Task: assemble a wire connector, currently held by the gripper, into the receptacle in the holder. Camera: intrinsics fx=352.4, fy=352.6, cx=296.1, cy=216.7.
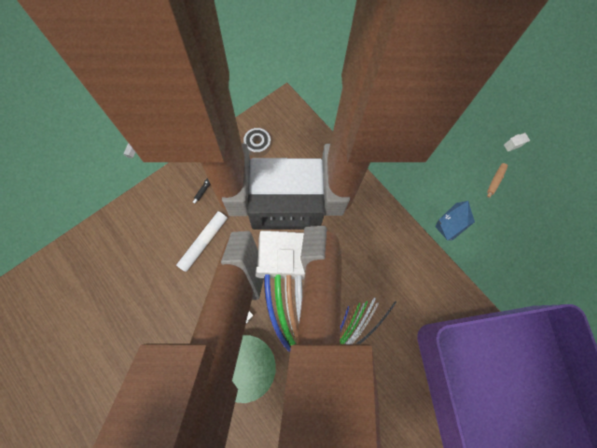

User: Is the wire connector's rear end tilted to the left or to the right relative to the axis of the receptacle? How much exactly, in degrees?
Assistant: 1.0 deg left
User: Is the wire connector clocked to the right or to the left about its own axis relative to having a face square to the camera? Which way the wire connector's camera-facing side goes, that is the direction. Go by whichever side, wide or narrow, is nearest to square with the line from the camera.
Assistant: right
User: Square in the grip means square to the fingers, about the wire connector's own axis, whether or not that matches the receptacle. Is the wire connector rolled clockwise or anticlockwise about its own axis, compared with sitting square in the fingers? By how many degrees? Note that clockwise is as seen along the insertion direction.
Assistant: 22.9 deg clockwise
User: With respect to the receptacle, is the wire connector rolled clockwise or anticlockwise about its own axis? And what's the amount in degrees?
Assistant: 8.1 deg clockwise
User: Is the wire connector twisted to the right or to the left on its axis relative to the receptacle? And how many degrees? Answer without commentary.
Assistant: 8.1 deg right
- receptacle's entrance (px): (286, 221)
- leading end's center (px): (283, 235)
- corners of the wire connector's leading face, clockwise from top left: (260, 230), (309, 233), (304, 240), (258, 238)
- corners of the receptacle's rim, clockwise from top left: (260, 217), (312, 216), (310, 226), (262, 226)
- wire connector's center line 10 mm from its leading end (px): (283, 259)
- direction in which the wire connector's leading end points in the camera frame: [0.00, -0.94, 0.35]
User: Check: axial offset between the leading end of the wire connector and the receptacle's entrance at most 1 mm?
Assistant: no
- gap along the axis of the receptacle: 5 mm
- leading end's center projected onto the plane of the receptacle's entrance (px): (283, 224)
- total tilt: 1.0 deg
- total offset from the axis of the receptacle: 4 mm
